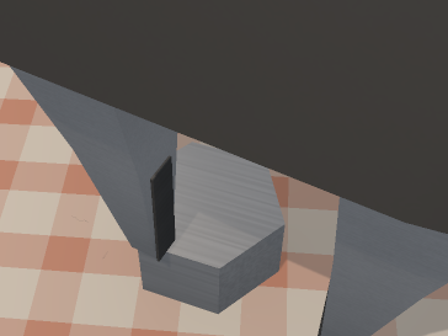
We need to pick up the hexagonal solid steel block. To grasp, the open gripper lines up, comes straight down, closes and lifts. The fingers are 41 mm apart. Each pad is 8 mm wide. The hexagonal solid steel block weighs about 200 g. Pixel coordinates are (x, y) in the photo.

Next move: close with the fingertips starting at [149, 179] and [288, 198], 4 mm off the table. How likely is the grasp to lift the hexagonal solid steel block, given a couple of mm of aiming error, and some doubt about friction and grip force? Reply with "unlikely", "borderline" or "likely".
borderline
